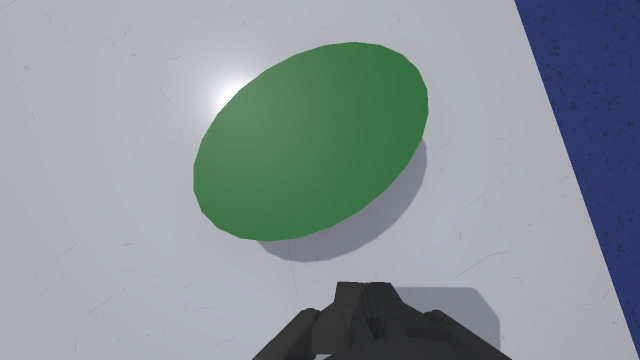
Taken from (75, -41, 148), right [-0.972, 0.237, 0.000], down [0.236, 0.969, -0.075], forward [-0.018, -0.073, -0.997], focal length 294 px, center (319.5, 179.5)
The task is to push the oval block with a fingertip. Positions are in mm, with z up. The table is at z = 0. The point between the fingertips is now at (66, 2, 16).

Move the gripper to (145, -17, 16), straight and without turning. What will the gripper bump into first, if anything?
Nothing

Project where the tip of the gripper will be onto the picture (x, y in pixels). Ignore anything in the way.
(178, 293)

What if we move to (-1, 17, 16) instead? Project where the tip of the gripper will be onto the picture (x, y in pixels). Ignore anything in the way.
(521, 290)

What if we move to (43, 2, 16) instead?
(414, 280)
